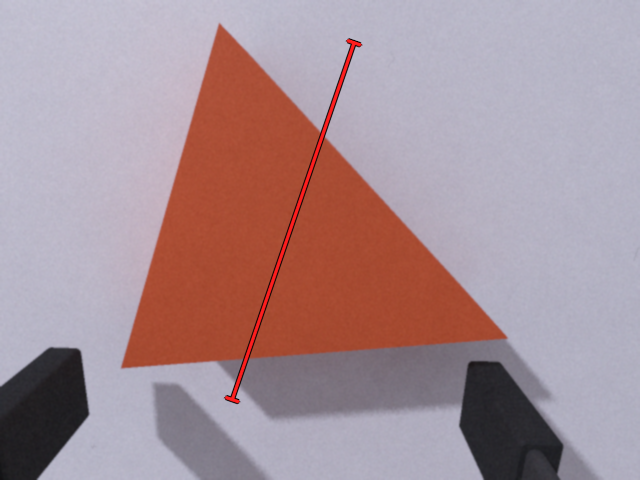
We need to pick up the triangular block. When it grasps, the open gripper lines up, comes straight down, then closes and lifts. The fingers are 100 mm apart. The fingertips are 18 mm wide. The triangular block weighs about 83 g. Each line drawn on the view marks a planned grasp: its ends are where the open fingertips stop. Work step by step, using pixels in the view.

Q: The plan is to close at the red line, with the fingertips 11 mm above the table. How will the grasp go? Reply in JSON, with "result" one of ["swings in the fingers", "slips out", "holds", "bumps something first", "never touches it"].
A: Open fingertips: [232, 399] and [354, 42]
Way in: clear.
The fingers overlap it by 19 mm from their tips.
Width at the pads: 60 mm
Once gripped, the pads press on it about 25° from head-on.
Weight: about 83 g
Center of mass: [290, 239], 1 mm horizontally from the middle of where it's gripped
The pads can hold that.
Answer: {"result": "holds"}
